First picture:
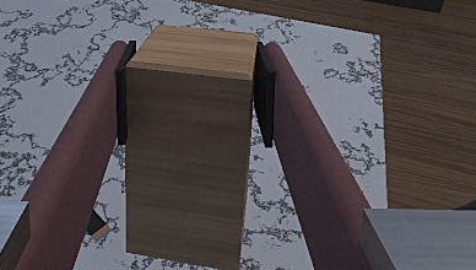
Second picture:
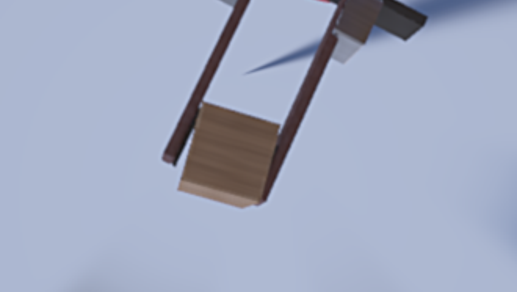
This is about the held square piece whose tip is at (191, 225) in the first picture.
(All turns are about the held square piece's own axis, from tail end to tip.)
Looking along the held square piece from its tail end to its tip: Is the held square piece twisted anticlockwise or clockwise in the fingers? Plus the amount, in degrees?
Clockwise, 10°
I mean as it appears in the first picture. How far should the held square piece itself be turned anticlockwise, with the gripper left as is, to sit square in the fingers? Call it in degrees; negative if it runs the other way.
10
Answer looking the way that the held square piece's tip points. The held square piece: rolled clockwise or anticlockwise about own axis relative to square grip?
Clockwise
